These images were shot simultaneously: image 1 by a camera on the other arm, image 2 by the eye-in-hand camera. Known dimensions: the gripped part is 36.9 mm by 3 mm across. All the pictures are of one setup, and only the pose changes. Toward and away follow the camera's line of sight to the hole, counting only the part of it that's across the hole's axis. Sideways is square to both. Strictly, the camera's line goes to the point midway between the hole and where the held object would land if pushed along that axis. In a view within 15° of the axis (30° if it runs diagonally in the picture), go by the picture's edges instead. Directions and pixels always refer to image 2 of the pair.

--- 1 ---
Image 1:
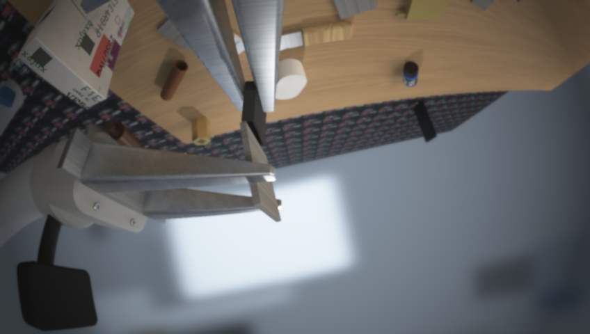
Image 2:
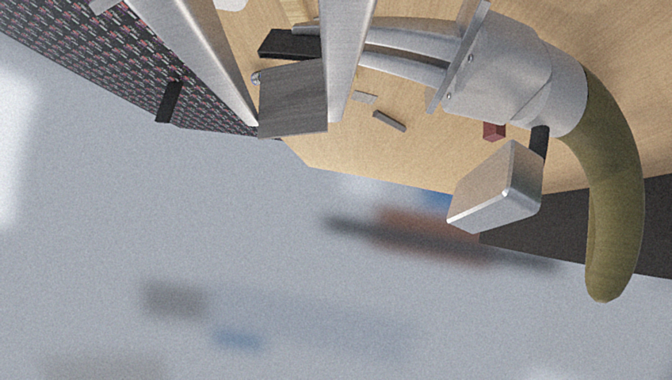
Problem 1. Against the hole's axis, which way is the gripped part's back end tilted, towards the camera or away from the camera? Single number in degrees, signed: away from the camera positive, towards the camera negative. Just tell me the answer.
6
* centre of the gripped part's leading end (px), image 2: (292, 64)

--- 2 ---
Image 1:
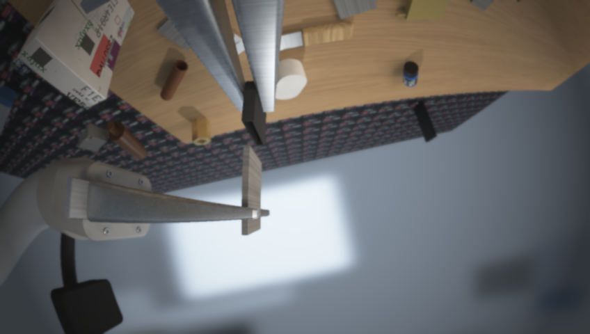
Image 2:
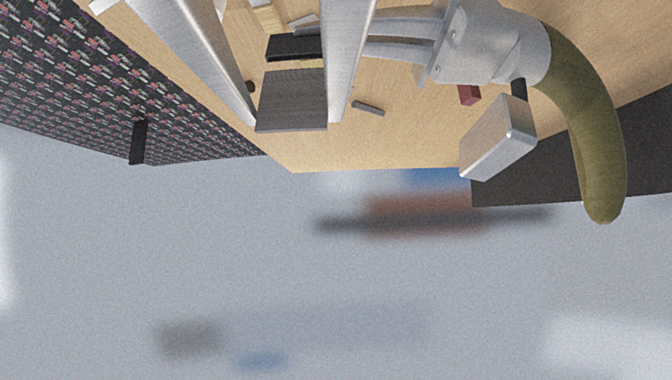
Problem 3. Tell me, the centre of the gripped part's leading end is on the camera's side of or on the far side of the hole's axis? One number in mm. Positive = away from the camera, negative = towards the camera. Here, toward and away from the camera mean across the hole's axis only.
0.0
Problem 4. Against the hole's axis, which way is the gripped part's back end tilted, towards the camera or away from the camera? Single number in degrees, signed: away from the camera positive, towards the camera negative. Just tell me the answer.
0
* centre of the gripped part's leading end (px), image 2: (295, 70)

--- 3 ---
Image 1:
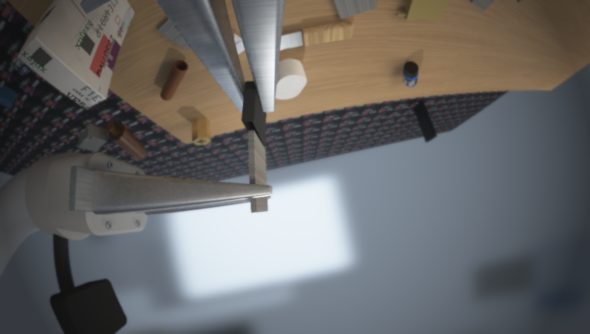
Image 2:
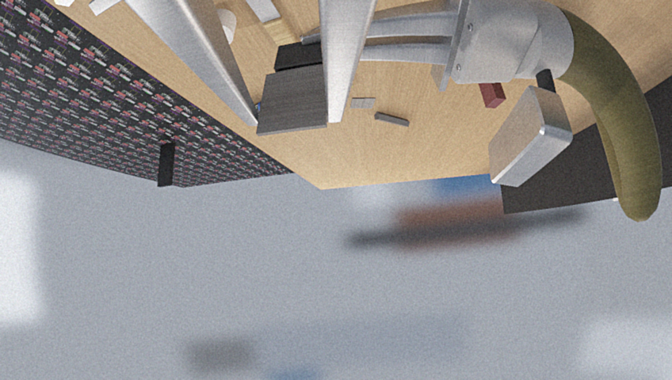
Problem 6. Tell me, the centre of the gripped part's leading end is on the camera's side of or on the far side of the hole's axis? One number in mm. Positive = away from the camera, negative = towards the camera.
2.8
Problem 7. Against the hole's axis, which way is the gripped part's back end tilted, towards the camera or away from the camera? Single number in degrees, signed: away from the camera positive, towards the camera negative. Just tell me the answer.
4
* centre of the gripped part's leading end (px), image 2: (296, 70)

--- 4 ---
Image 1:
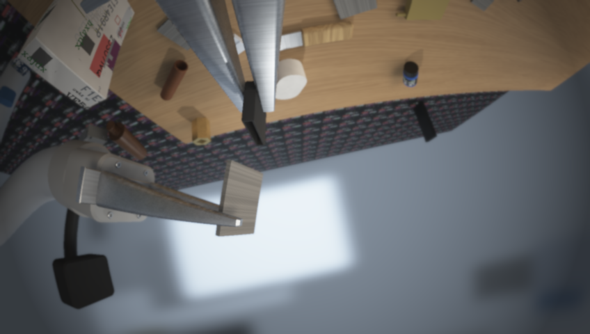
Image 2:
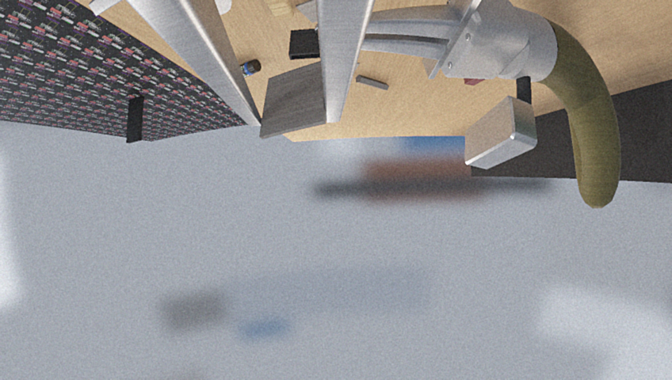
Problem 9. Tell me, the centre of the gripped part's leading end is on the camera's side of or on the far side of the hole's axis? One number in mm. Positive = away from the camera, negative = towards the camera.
-5.1
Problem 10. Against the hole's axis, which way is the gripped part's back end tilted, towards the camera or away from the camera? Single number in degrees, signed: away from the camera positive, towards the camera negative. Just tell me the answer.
-8
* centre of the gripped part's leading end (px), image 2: (296, 70)
